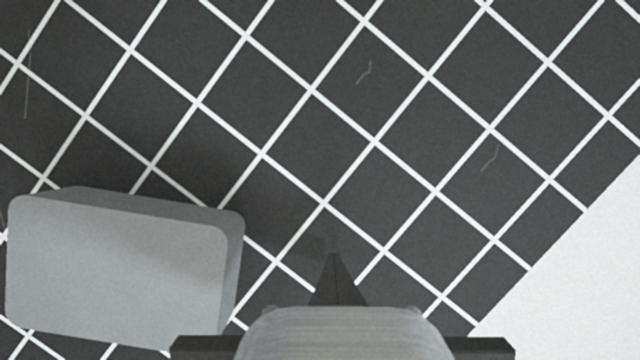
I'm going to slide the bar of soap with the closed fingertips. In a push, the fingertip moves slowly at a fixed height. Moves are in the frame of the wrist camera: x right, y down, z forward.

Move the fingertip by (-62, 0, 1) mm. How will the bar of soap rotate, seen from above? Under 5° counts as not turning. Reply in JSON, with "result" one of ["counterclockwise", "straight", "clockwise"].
{"result": "straight"}

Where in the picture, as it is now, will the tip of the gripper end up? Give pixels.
(201, 261)

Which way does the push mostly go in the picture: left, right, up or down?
left

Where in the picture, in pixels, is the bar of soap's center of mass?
(134, 265)

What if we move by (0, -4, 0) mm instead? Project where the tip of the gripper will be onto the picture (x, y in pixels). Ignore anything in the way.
(333, 254)

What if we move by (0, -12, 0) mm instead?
(333, 236)

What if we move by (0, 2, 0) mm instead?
(333, 267)

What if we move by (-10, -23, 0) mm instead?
(311, 214)
